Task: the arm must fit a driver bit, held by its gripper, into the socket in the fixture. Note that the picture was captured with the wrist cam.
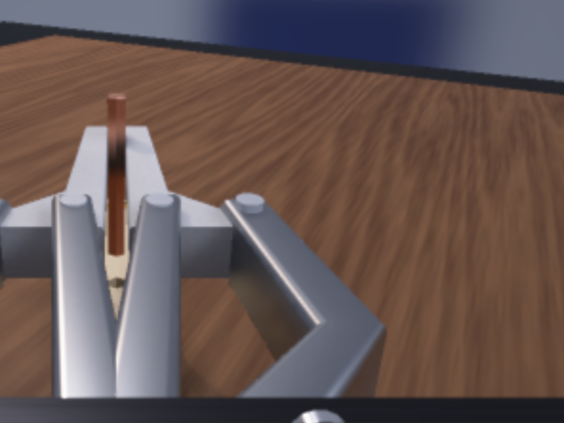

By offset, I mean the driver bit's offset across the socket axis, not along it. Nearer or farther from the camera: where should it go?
nearer
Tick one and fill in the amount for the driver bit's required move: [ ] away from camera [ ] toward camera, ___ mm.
Toward camera, 2.0 mm
